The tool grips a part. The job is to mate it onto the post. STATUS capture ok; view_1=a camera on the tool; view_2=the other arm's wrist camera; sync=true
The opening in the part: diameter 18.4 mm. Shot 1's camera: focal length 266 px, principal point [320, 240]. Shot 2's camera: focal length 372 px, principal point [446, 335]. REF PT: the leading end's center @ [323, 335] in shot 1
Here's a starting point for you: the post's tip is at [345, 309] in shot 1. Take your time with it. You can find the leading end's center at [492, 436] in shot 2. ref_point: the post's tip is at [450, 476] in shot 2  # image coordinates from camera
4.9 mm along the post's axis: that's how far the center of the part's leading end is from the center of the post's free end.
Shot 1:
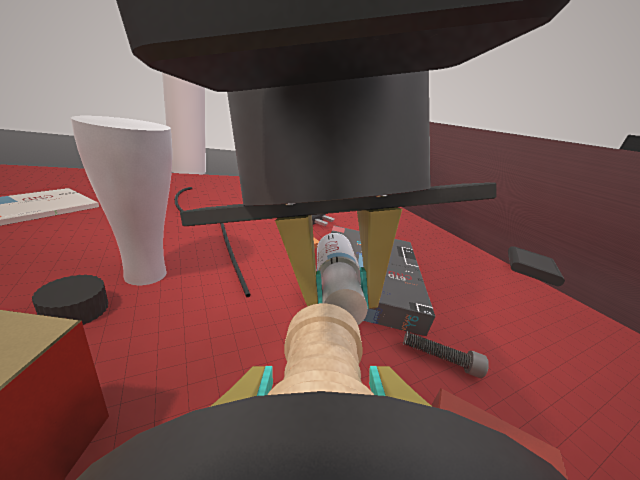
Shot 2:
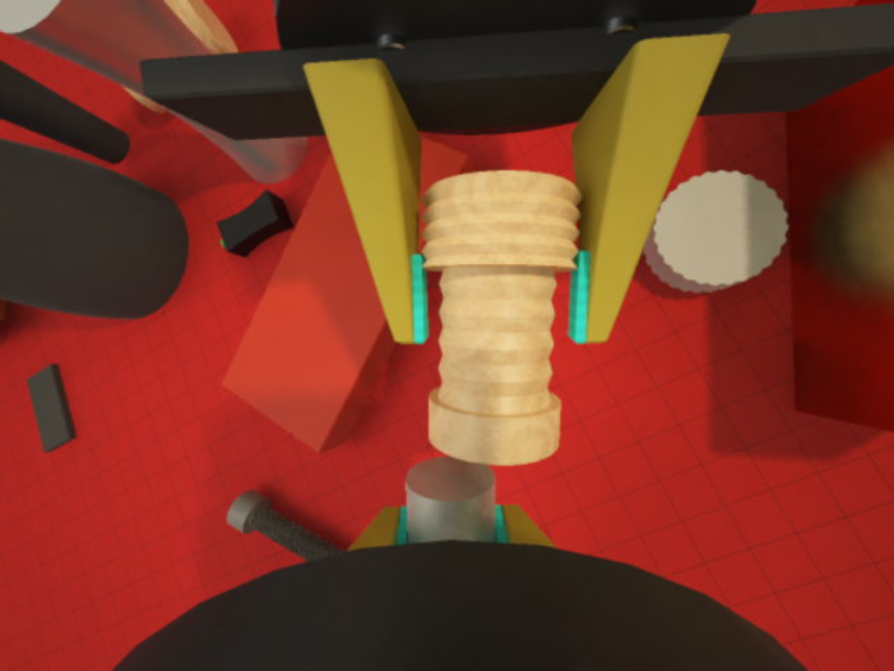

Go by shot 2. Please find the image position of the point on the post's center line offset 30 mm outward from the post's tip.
[447, 325]
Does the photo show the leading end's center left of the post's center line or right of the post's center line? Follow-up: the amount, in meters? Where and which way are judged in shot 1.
left, 0.0092 m
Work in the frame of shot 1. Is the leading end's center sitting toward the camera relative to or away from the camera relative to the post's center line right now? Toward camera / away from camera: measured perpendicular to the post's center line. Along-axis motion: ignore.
away
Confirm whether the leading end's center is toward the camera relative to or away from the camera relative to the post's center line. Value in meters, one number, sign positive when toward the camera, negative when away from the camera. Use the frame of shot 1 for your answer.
-0.0073
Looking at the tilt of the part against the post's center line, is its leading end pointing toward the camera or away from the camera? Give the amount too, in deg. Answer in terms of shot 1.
toward, 0.8°
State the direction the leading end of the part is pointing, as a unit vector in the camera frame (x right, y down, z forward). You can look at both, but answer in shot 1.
[0.03, -0.27, 0.96]
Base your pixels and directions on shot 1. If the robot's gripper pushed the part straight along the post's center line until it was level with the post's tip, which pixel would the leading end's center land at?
[323, 327]
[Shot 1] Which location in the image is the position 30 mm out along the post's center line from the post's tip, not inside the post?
[354, 363]
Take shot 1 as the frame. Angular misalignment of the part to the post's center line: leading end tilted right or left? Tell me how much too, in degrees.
right, 1.9°
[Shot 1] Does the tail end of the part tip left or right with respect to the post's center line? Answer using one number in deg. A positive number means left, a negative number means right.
+1.9
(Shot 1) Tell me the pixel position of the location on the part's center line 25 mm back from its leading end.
[322, 387]
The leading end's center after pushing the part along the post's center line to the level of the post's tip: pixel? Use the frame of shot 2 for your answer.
[492, 458]
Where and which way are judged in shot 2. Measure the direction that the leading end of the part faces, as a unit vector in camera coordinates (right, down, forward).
[-0.01, 0.99, 0.12]
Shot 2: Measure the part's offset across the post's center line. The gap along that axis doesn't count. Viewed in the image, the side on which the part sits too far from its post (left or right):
Right
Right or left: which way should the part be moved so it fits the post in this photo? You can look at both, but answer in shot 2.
left
